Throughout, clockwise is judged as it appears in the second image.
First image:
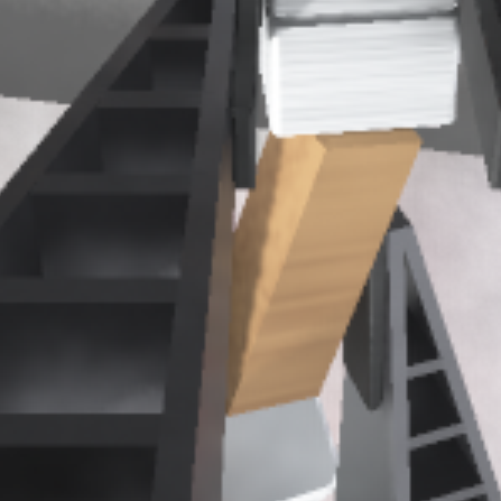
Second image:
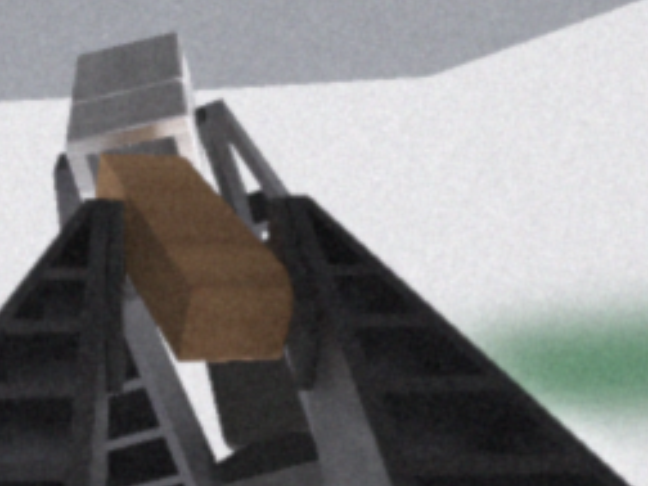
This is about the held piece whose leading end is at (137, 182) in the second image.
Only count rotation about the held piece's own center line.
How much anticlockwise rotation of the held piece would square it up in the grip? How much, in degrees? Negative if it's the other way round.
+10.3
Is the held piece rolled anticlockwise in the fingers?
No
